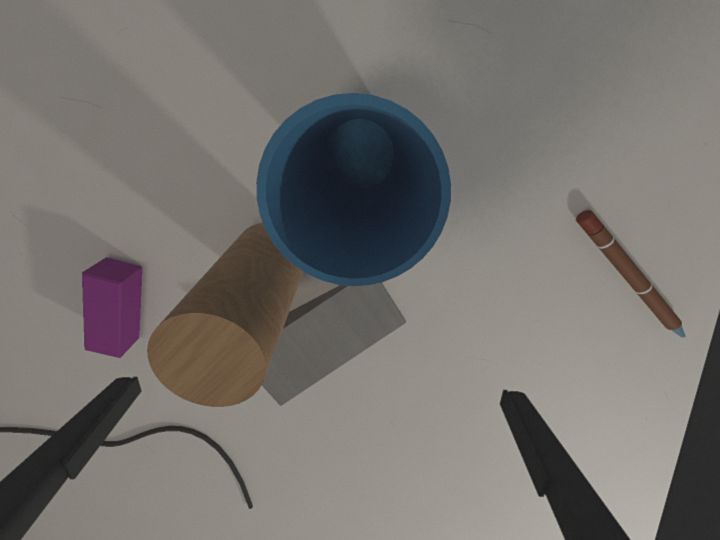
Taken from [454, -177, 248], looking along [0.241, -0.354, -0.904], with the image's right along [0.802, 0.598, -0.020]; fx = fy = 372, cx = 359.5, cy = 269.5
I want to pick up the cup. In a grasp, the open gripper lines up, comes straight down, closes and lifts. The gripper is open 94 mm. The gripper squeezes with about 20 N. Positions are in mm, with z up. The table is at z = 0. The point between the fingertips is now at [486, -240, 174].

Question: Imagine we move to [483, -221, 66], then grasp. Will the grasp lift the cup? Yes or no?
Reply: Yes

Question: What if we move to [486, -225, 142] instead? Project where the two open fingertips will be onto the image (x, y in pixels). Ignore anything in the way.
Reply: [212, 286] and [502, 296]

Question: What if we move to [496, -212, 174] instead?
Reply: [225, 329] and [618, 343]

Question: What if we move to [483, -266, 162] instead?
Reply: [120, 401] and [420, 412]

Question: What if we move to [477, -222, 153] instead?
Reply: [173, 280] and [500, 291]

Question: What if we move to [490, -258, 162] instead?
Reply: [152, 397] and [457, 408]

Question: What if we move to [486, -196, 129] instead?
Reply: [269, 203] and [556, 213]
